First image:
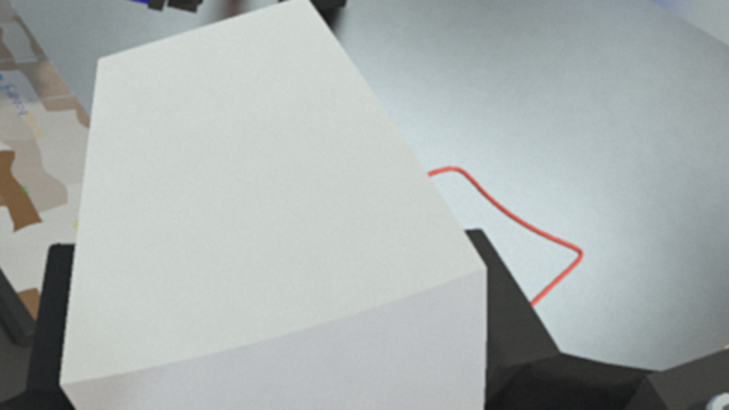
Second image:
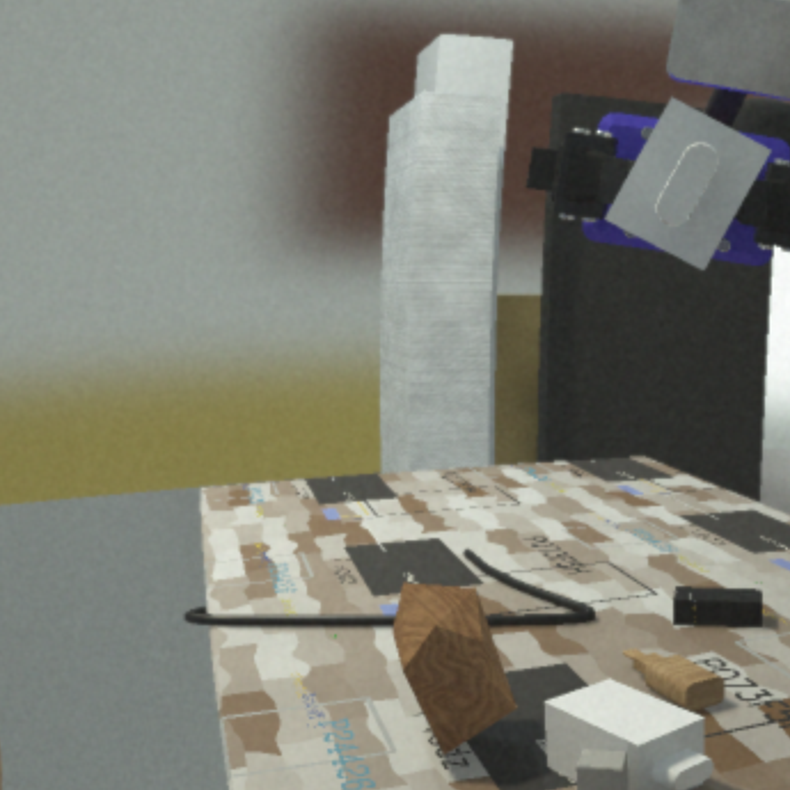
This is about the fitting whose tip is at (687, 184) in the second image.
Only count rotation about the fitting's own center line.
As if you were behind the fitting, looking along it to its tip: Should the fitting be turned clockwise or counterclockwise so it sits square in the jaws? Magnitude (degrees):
19 deg clockwise

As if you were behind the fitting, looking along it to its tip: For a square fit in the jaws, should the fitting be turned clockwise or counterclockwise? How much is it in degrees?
19 deg clockwise

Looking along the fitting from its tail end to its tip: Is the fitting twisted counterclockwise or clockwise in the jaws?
Counterclockwise

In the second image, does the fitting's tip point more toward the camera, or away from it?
Toward

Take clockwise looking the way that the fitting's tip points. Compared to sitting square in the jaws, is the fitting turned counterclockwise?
Yes
